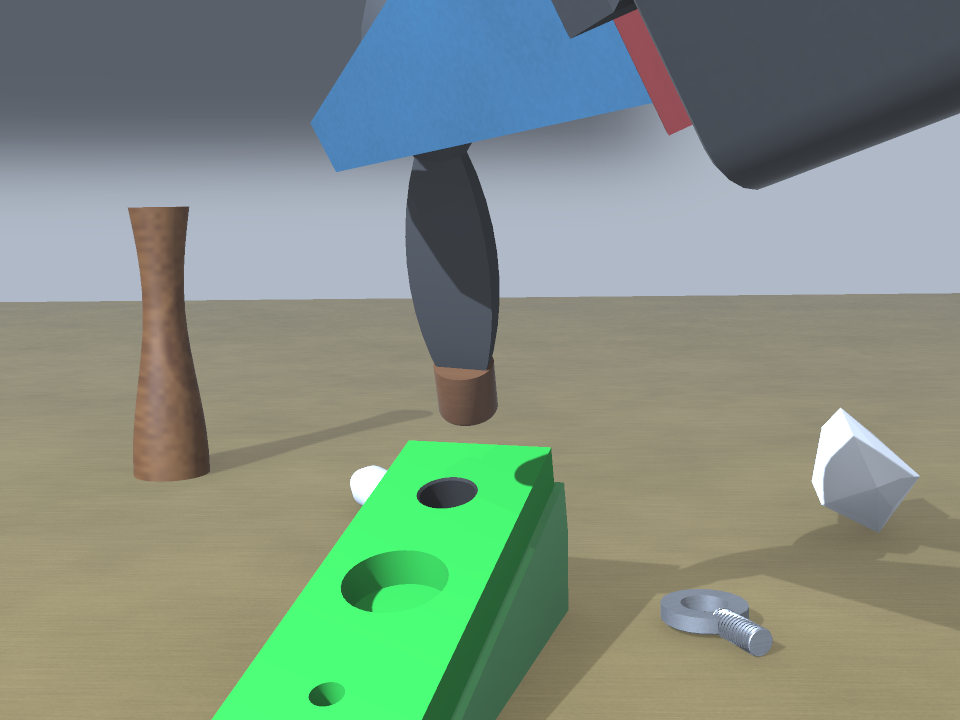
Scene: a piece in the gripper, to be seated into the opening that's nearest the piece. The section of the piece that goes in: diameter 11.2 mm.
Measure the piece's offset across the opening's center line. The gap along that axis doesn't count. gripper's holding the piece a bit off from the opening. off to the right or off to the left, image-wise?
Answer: to the right

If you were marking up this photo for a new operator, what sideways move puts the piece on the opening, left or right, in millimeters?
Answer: Left, 6 mm

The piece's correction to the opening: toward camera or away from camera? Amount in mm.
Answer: Away from camera, 6 mm.

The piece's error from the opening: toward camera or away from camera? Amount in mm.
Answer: Toward camera, 6 mm.

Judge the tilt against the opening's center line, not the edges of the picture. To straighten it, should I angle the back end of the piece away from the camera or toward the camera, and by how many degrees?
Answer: Away from the camera, 10 degrees

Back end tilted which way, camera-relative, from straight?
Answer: Toward the camera.

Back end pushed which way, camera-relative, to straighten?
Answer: Away from the camera.
